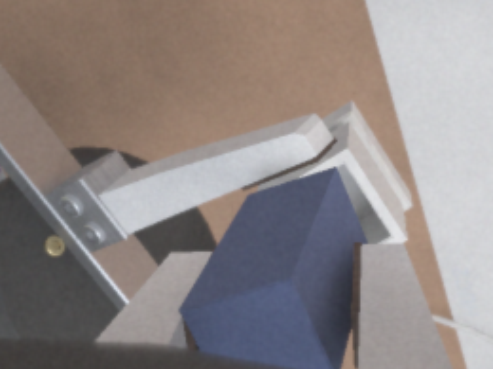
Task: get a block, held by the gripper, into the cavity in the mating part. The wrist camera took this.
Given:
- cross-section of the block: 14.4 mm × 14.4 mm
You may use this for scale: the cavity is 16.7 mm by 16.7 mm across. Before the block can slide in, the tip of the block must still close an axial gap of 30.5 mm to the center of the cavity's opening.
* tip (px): [310, 221]
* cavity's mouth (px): [330, 223]
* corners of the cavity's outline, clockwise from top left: [268, 209], [344, 164], [391, 236], [317, 279]
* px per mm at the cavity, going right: 5.3
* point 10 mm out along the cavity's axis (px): [328, 243]
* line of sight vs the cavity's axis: 21°
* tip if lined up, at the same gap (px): [323, 291]
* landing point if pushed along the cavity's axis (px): [319, 163]
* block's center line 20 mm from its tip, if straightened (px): [302, 275]
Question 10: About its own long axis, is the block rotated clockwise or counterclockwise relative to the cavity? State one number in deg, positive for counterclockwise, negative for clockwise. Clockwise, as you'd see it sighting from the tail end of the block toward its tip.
-11
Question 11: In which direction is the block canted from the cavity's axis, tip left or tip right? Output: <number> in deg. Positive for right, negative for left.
+6
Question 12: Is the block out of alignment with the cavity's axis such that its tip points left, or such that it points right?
right
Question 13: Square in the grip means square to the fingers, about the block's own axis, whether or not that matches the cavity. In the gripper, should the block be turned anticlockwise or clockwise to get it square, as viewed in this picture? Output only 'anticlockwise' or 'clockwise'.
clockwise
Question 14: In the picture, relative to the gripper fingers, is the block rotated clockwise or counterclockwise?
It's rotated counterclockwise.
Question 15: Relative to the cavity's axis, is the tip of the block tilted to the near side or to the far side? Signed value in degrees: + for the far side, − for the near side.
-5
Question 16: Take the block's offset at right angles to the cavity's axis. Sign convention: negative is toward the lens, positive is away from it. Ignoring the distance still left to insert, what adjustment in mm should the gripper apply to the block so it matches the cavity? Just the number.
11
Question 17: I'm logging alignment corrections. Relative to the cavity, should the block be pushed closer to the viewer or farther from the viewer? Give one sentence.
It should be pushed farther from the viewer.
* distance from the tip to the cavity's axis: 12 mm
